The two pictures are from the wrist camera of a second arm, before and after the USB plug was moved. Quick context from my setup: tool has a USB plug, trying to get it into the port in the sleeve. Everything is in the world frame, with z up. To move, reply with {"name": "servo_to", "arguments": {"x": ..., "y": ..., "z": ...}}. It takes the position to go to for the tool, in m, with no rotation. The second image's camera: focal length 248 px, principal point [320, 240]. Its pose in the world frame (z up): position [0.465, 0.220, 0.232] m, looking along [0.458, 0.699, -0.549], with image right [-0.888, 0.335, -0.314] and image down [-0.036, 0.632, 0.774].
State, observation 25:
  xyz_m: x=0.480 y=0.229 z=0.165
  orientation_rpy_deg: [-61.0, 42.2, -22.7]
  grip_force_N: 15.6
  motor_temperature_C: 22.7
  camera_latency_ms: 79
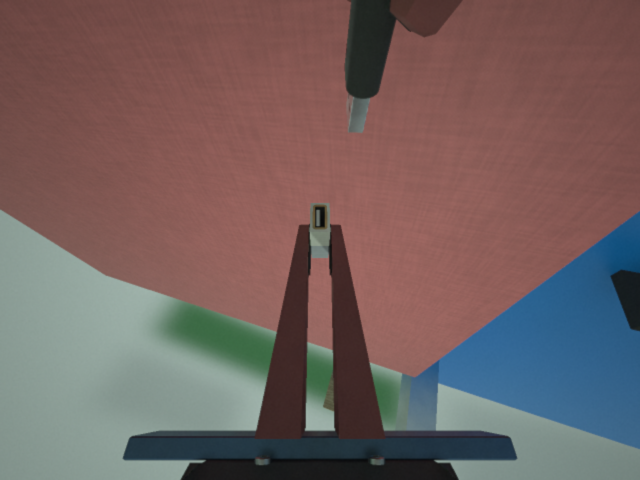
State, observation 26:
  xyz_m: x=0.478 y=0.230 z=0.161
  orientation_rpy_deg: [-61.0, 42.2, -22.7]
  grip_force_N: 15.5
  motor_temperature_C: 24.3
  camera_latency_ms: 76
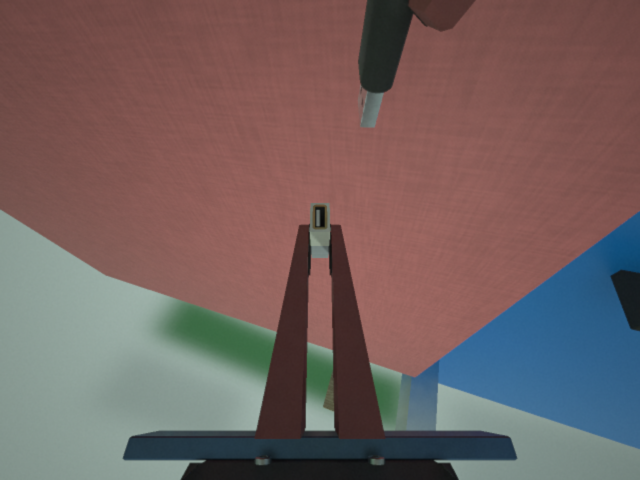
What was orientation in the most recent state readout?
[-61.0, 42.2, -22.7]
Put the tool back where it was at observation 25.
{"name": "servo_to", "arguments": {"x": 0.480, "y": 0.229, "z": 0.165}}
